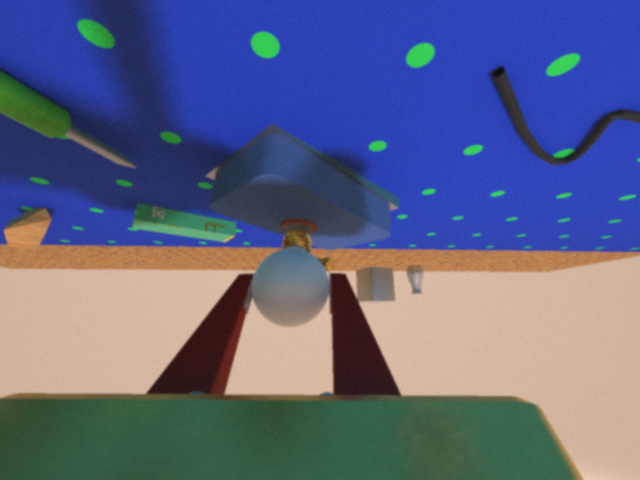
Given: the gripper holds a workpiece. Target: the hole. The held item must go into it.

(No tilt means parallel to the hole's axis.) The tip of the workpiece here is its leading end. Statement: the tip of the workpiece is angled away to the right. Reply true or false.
true
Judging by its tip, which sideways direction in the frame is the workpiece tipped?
Right
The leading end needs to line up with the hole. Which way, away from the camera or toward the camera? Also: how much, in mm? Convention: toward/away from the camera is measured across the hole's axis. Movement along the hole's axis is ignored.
away, 1 mm
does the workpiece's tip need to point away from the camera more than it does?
no
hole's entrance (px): (298, 228)
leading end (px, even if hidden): (297, 240)
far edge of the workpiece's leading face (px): (296, 250)
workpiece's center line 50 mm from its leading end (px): (288, 305)
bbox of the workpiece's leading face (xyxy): [284, 229, 310, 251]
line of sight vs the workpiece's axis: 36 degrees
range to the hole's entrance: 16.8 cm
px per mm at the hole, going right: 1.7
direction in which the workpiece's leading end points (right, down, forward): [0.02, -0.57, 0.82]
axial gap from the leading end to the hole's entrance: 8 mm
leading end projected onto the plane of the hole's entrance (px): (298, 227)
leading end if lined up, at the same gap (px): (297, 241)
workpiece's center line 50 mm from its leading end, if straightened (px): (290, 329)
